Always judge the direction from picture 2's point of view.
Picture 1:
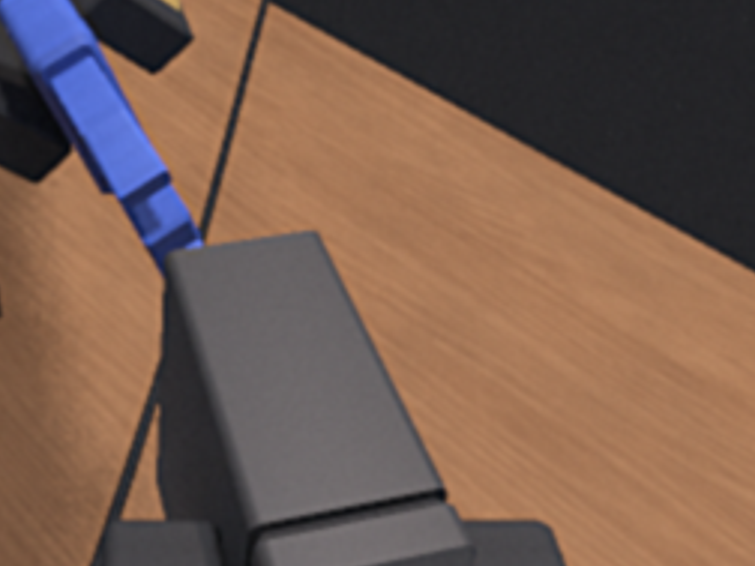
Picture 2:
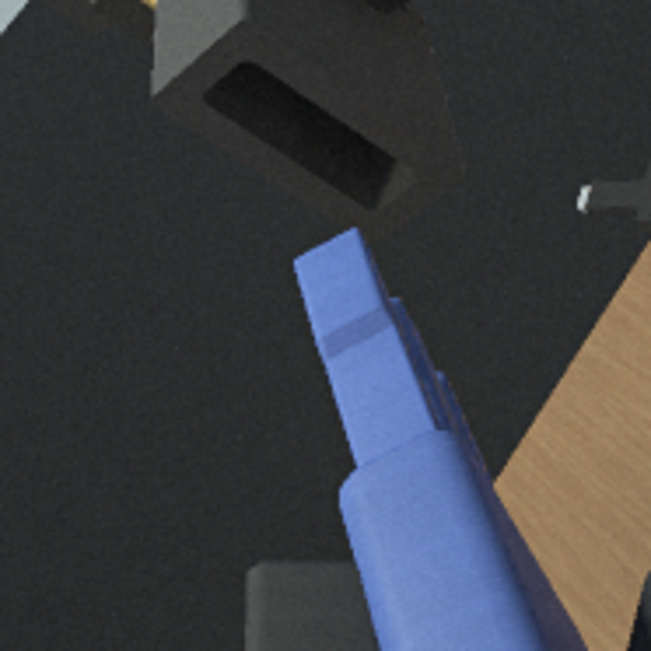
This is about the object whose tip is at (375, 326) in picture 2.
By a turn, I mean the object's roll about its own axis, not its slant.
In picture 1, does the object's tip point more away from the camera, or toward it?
Toward
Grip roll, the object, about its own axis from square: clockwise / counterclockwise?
Counterclockwise
